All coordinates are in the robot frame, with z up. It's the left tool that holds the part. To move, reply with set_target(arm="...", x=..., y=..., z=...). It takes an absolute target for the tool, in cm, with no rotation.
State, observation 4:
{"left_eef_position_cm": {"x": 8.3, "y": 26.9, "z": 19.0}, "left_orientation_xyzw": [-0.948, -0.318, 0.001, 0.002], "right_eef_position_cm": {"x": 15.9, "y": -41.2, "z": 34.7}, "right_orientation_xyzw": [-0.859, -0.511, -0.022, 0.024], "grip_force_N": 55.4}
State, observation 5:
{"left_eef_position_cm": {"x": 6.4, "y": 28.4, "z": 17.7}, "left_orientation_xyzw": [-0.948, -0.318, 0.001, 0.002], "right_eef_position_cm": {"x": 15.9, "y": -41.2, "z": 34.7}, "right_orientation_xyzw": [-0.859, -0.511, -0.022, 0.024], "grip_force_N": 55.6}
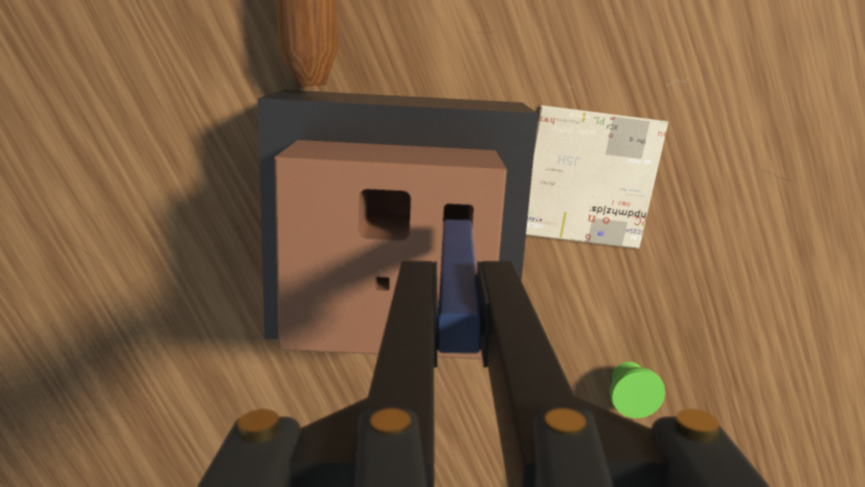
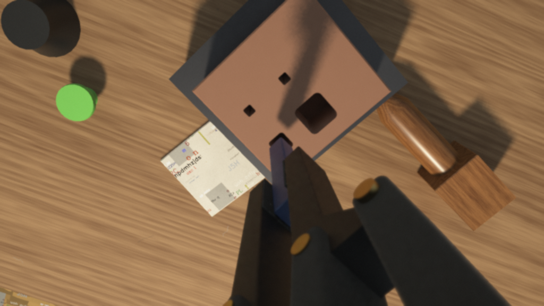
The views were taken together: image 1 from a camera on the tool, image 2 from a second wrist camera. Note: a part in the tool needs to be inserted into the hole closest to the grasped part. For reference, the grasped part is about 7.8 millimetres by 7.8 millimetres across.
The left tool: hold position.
set_target(arm="left", x=6.4, y=28.4, z=17.7)
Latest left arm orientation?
[-0.948, -0.318, 0.001, 0.002]
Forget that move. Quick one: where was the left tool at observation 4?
{"x": 8.3, "y": 26.9, "z": 19.0}
